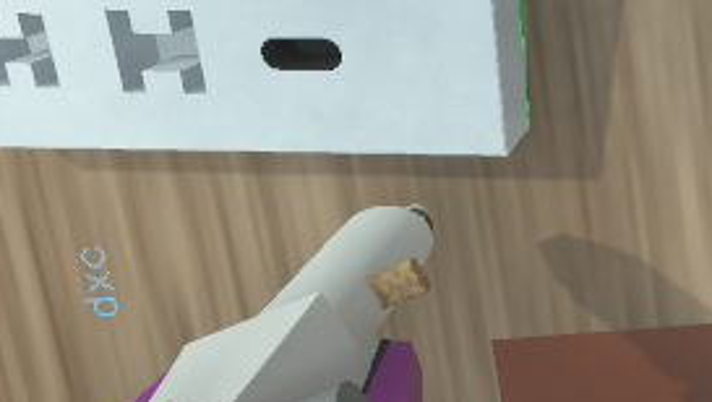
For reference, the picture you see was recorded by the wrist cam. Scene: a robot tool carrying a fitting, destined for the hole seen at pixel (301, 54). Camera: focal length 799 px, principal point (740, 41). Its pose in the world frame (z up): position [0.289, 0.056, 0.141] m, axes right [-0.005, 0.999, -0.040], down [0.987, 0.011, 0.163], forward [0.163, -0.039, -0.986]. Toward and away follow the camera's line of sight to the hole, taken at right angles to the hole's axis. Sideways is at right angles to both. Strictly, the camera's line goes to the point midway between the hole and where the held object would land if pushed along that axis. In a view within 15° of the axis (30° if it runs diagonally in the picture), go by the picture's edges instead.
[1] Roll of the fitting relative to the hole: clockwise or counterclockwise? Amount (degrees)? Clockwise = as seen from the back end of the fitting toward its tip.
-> 23° counterclockwise
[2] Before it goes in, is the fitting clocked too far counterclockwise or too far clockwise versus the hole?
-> counterclockwise
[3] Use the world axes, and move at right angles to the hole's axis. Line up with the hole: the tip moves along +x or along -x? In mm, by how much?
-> 25.2 mm -x
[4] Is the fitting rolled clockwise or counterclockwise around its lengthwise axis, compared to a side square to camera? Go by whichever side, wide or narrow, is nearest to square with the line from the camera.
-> clockwise
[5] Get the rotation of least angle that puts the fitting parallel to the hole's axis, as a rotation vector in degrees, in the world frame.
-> [2, 0, 0]
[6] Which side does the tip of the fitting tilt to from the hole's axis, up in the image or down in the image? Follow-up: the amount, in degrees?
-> 1° up
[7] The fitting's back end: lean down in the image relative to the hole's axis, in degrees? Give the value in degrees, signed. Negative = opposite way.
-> 1
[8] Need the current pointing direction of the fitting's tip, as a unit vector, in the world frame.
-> [-0.12, -0.04, -0.99]
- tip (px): (408, 213)
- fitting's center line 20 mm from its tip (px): (351, 283)
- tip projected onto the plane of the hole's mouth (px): (424, 196)
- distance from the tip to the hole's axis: 30.9 mm
